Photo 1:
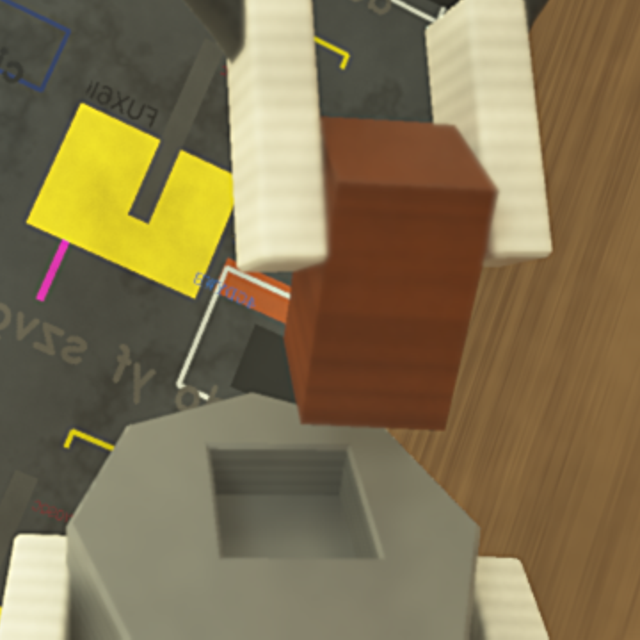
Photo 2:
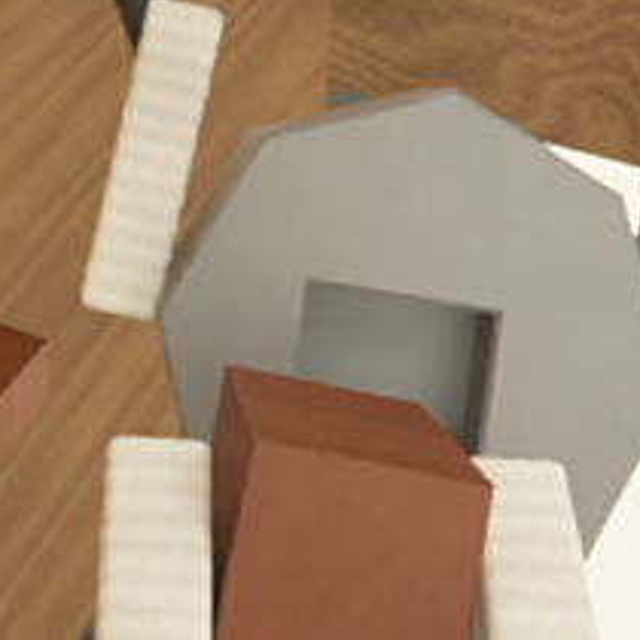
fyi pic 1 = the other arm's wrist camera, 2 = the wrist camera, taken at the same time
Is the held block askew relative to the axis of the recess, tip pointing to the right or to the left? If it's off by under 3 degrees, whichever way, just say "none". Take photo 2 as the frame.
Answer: none

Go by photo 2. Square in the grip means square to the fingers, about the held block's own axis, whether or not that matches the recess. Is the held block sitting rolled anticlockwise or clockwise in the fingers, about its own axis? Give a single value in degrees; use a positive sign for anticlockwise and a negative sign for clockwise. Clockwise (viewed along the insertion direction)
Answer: -7.8

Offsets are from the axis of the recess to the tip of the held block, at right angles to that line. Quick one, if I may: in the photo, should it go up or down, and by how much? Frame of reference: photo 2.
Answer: Up, 4.5 mm

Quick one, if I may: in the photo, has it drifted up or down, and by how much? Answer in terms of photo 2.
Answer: Down, 4.5 mm

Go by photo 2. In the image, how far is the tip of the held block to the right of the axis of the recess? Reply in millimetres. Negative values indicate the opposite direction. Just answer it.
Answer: -8.6

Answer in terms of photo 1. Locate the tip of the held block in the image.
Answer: (359, 383)

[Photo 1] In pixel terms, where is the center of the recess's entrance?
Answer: (289, 497)

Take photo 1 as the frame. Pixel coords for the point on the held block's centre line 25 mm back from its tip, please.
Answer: (394, 187)

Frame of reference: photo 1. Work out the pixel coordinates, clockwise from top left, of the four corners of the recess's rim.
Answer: (209, 445), (347, 446), (379, 555), (223, 555)

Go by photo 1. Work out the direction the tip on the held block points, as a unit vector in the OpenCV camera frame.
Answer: [-0.07, 0.91, 0.41]

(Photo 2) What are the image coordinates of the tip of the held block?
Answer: (303, 485)

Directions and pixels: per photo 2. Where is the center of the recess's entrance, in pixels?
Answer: (387, 398)

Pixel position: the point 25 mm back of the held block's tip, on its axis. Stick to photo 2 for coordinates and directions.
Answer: (342, 572)

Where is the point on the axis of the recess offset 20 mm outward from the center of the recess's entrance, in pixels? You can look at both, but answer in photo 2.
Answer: (430, 445)

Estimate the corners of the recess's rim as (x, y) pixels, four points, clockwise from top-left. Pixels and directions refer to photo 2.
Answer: (306, 283), (497, 314), (470, 516), (275, 485)

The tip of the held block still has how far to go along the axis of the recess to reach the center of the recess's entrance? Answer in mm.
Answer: 11.5 mm

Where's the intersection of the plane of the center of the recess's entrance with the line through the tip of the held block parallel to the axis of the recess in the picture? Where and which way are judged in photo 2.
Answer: (288, 454)

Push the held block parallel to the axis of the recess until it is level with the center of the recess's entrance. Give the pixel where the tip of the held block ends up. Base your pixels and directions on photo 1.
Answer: (346, 461)
